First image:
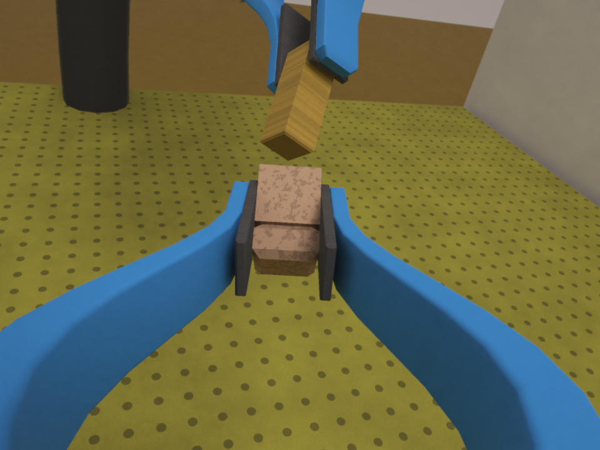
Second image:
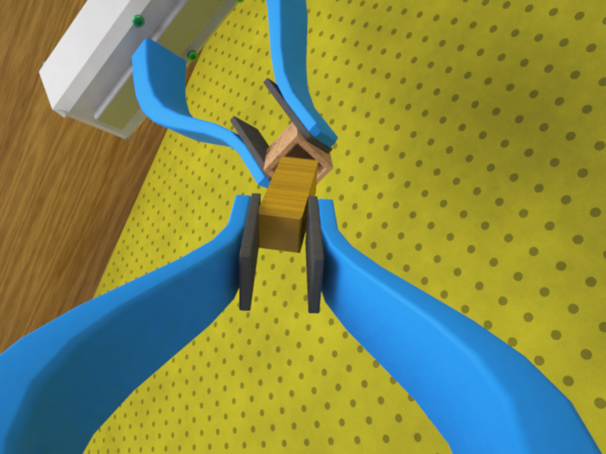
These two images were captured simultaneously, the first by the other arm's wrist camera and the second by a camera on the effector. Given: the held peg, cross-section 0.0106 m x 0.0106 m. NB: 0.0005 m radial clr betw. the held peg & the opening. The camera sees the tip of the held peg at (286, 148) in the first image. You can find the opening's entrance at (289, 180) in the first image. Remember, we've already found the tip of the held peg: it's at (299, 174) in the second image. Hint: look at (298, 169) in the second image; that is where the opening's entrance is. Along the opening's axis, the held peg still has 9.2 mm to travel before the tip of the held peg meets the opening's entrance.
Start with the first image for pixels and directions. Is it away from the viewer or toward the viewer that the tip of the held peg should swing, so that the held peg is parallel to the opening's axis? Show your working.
Tip at (286, 148)
20 mm back along its center line: (303, 87)
If it were straight, that would be at (290, 87)
The difference has a component of 2.0 px toward the viewer
At about 2.32 px/mm, that's 2.0 / 2.32 = 0.9 mm
Its rear end leans asin(0.9 / 20) = 3° that way, so its tip points away from the viewer
Answer: toward
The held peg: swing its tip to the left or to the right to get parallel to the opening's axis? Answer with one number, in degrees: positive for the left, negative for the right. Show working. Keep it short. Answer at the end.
Tip at (286, 148)
20 mm back along its center line: (303, 87)
If it were straight, that would be at (290, 87)
The difference has a component of 13.7 px to the right
At about 3.54 px/mm, that's 13.7 / 3.54 = 3.9 mm
Its rear end leans asin(3.9 / 20) = 11° that way, so its tip points to the left
Answer: -11
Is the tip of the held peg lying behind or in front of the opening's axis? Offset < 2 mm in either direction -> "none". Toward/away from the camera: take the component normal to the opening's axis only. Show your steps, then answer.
The first image: tip at (286, 148), opening at (289, 180)
The second image: tip at (299, 174), opening at (298, 169)
Let g be the gap along the axis, d the offset away from the first image's camera, and s the offset to the right in the first image
s ≈ -1.4 mm
In the first image it looks 8.6 mm out along the axis: 0.88 g - 0.48 d = 8.6
In the second image it looks 1.4 mm out along the axis: 0.34 g + 0.65 d + 0.68 s = 1.4
Solving: g = 9.1 mm, d = -1.2 mm
Answer: none
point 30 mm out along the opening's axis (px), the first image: (295, 88)
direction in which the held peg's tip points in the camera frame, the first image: [-0.24, 0.90, -0.36]
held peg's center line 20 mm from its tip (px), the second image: (287, 208)
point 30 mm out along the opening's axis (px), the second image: (299, 209)
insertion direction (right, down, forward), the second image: [-0.02, -0.45, 0.89]
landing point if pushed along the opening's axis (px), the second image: (298, 163)
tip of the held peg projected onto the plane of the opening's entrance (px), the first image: (284, 178)
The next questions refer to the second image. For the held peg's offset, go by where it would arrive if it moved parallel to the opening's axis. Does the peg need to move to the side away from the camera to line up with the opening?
Yes
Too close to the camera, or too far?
Too close.
